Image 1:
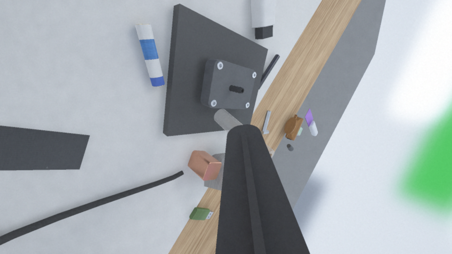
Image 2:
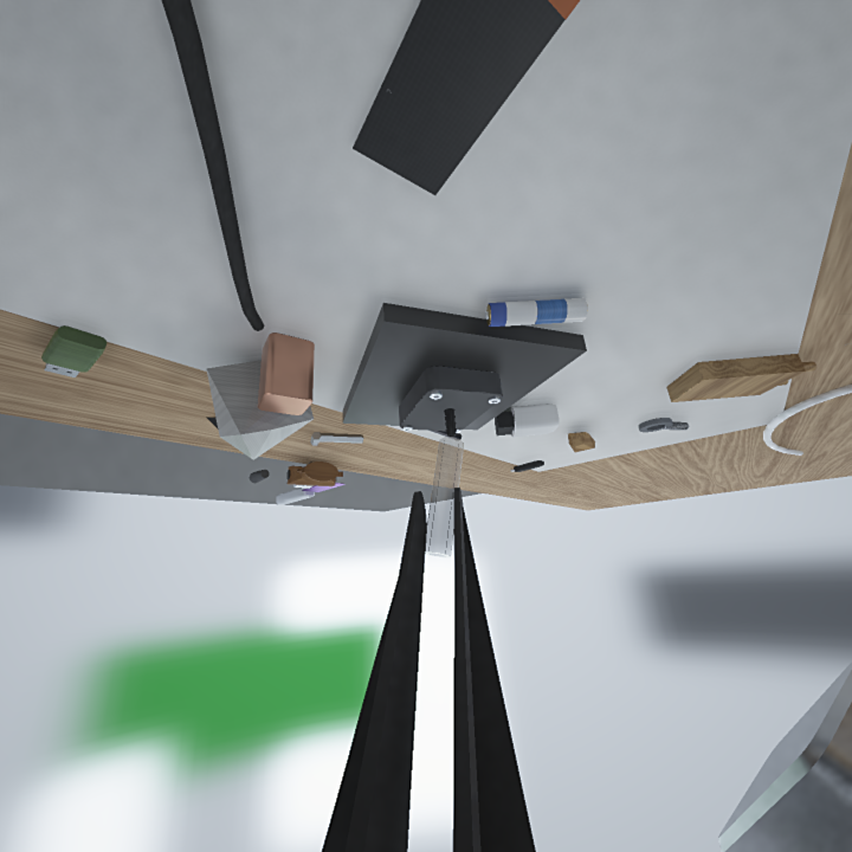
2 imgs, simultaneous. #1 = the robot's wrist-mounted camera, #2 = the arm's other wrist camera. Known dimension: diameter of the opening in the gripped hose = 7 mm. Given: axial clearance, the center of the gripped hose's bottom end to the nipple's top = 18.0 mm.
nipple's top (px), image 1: (242,90)
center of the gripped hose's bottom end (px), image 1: (219,115)
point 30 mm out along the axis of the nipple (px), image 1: (267,96)
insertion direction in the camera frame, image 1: [-0.68, -0.32, 0.66]
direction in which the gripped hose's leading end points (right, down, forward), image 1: [-0.58, -0.55, 0.60]
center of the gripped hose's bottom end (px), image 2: (451,442)
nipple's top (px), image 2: (451,435)
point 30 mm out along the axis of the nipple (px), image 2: (456,485)
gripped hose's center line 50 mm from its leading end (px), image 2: (437,553)
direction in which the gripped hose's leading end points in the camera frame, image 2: [0.15, -0.89, 0.44]
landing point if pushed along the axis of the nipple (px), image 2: (448,406)
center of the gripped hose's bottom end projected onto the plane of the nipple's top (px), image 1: (206,109)
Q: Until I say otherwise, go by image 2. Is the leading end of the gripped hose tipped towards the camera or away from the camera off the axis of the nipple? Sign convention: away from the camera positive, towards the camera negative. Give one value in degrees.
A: +8
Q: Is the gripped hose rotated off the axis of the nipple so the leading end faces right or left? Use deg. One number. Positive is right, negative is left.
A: +12
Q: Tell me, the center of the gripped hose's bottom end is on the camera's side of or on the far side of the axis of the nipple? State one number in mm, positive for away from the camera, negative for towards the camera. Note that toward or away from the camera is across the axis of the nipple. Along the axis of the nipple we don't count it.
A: -46.1
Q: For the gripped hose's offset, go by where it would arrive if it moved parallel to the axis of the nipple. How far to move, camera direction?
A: 46.1 mm away from the camera.
